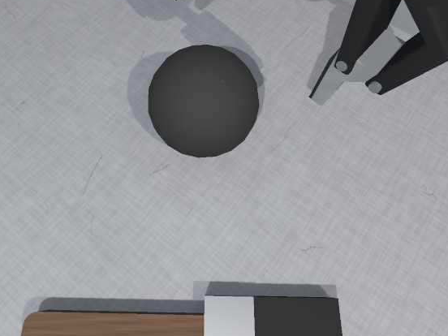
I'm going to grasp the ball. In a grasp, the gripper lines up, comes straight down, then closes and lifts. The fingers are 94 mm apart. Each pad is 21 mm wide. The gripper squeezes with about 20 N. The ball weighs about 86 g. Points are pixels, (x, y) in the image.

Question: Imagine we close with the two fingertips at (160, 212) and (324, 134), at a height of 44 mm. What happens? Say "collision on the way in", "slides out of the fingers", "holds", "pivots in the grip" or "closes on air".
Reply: closes on air
